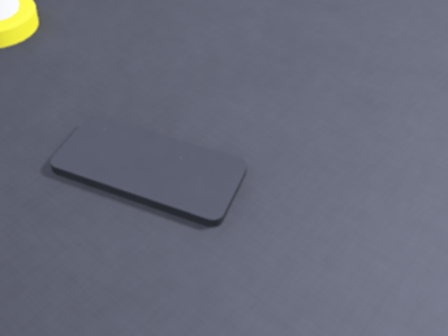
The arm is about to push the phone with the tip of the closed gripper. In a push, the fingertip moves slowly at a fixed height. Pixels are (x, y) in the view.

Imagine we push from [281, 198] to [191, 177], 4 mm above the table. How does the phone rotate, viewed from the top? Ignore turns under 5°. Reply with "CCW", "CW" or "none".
none

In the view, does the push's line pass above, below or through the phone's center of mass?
Through it

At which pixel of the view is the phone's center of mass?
[147, 166]

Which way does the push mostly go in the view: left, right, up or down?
left
